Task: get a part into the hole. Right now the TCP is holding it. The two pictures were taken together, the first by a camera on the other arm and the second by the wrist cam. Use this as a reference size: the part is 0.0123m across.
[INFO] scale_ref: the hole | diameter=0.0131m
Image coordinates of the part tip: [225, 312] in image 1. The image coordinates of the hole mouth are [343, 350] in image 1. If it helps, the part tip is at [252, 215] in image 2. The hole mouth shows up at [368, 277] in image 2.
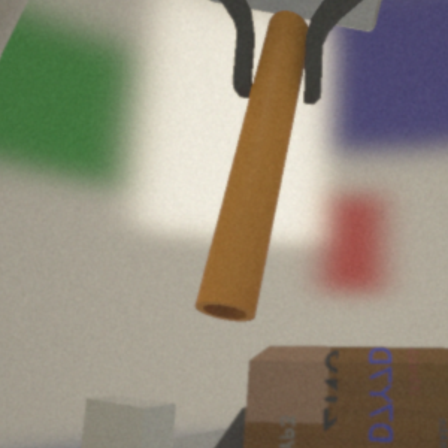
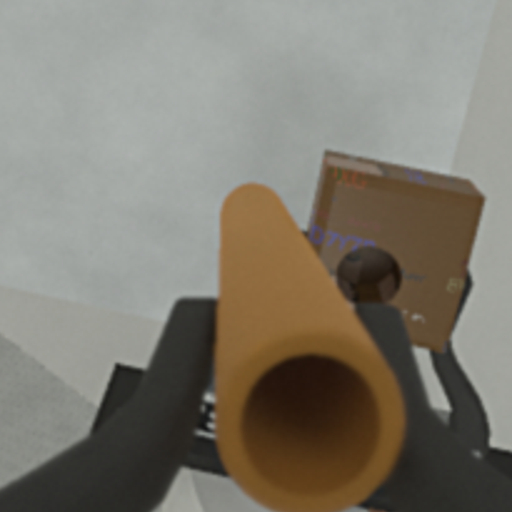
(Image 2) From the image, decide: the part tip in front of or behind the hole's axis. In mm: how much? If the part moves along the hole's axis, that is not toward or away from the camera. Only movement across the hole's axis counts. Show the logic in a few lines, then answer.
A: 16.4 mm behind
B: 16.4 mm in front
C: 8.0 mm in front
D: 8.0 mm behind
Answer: Image 2: tip at [252, 215], hole at [368, 277]
Image 1: tip at [225, 312], hole at [343, 350]
Let g be the gap along the axis, d the offset away from image 2's camera, and s the offset to the right in image 2
s ≈ -21.8 mm
In image 2 it looks -15.2 mm out along the axis: 0.4 g + 0.9 d + 0.17 s = -15.2
In image 1 it looks 7.4 mm out along the axis: 1.0 g + 0.06 d - 0.01 s = 7.4
Solving: g = 8.2 mm, d = -16.4 mm
Final answer: B
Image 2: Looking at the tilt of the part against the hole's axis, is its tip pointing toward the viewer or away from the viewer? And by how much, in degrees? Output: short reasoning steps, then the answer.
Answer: If it were straight, the part would be seen about 19° from end-on
It's seen about 9° from end-on
Its tail end leans 19 - 9 = 10° toward the viewer, so its tip points away from the viewer
Final answer: Away, 10°
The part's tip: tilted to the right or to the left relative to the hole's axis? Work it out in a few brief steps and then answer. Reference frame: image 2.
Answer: Tip at [252, 215]
50 mm back along its center line: [271, 283]
If it were straight, that would be at [222, 351]
The difference has a component of 52.2 px to the right
At about 8.65 px/mm, that's 52.2 / 8.65 = 6.0 mm
Its tail end leans asin(6.0 / 50) = 7° that way, so its tip points to the left
Final answer: Left
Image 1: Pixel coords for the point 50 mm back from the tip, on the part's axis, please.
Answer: [267, 125]
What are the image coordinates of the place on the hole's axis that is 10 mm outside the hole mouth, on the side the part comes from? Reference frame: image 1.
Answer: [344, 294]
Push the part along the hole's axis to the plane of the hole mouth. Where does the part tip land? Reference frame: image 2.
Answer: [255, 202]
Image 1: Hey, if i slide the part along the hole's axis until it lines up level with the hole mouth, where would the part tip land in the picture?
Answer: [222, 352]
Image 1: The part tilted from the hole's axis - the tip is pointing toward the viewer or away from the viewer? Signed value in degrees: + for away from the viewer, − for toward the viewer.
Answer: -9
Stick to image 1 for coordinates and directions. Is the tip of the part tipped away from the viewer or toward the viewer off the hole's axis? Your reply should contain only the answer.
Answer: Toward
